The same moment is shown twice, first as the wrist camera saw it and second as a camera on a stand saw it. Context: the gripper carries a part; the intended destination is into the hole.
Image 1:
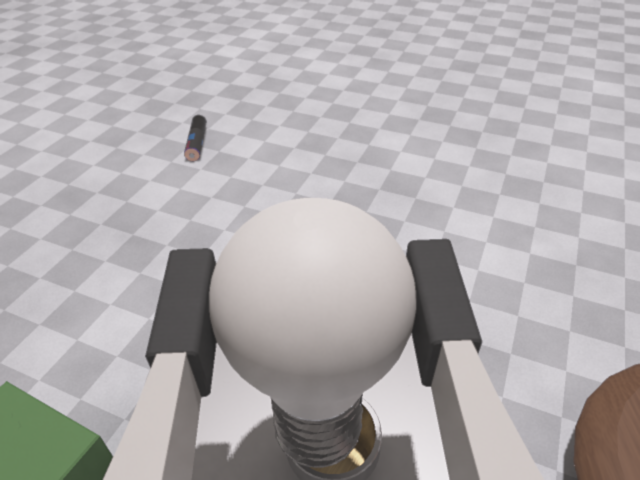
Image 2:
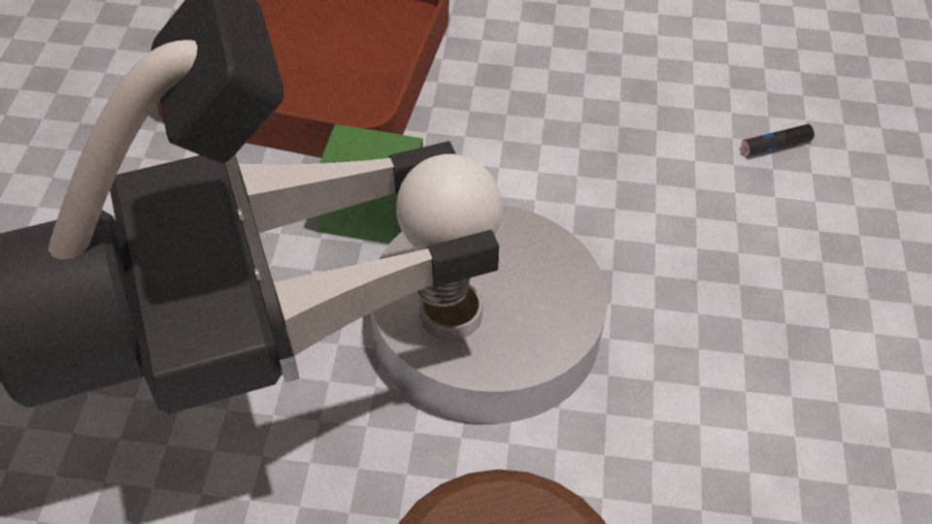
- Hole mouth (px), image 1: (332, 430)
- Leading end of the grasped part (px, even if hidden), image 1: (318, 427)
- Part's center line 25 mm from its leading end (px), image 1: (316, 377)
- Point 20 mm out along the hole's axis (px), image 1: (332, 396)
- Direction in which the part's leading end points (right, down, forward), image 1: [0.02, 0.77, 0.64]
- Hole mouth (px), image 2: (451, 303)
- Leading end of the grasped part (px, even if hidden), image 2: (442, 286)
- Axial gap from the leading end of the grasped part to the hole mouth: 9 mm
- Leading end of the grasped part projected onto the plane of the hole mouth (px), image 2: (441, 298)
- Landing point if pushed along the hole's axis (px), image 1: (318, 441)
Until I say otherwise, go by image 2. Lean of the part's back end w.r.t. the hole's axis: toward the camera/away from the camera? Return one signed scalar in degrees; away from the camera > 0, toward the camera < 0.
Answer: 1
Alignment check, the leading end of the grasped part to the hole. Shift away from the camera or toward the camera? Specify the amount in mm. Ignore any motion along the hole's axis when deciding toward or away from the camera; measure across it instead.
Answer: 3 mm toward
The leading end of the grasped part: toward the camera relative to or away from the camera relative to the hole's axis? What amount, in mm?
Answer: 3 mm away
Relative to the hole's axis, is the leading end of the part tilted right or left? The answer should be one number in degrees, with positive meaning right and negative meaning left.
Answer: -3
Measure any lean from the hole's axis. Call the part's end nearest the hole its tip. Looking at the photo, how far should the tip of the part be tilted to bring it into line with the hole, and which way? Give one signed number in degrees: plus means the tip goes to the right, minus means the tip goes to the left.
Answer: 3°
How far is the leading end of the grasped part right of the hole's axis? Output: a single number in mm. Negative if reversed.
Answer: -5
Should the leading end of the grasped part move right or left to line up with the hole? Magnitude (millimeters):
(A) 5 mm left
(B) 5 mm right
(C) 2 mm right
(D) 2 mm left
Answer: B
